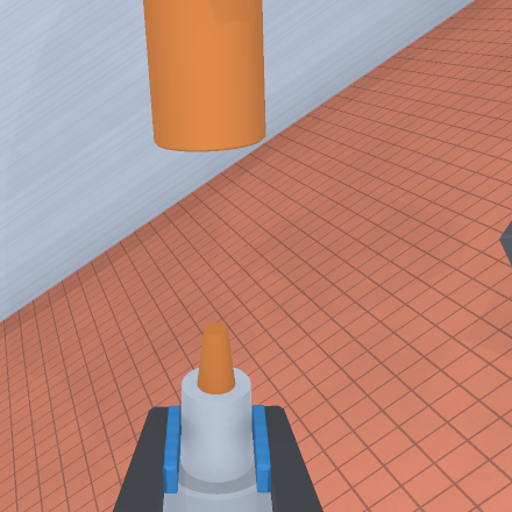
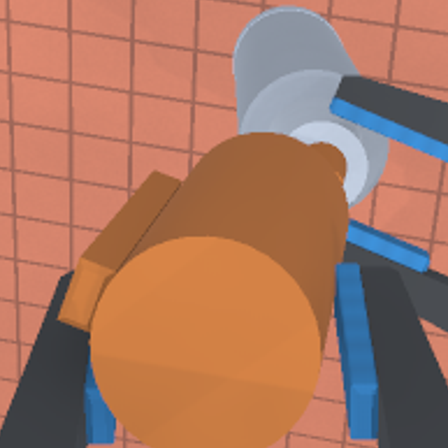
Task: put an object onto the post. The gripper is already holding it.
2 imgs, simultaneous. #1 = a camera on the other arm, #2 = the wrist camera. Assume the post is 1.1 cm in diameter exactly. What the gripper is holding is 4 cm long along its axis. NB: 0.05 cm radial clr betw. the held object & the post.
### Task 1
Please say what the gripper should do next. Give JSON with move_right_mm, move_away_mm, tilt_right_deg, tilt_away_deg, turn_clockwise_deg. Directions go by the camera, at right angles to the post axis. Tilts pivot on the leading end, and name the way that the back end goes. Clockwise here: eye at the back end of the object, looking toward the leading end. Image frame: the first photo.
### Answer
{"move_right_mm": 0.5, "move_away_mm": -7.2, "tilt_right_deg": 2, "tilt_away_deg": -6, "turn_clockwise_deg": 0}
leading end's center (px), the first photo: [209, 139]
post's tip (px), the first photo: [215, 328]
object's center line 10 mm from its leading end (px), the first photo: [205, 60]
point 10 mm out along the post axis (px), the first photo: [215, 263]
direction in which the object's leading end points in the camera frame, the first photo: [0.05, 0.92, 0.39]
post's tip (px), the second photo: [326, 184]
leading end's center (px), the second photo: [264, 215]
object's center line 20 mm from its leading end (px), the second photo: [239, 271]
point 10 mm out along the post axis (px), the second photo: [332, 205]
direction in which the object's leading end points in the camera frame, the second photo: [0.12, -0.11, 0.99]
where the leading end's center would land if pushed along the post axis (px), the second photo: [258, 162]
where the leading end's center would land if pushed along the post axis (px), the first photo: [212, 303]
